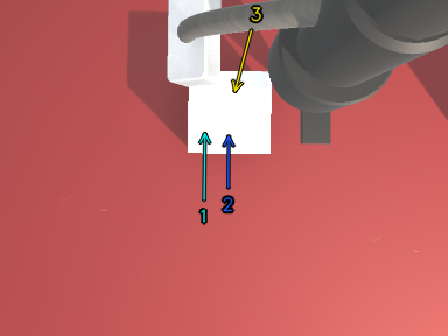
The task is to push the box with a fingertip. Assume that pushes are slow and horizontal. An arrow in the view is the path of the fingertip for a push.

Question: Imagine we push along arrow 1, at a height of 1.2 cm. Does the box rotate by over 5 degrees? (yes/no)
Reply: yes
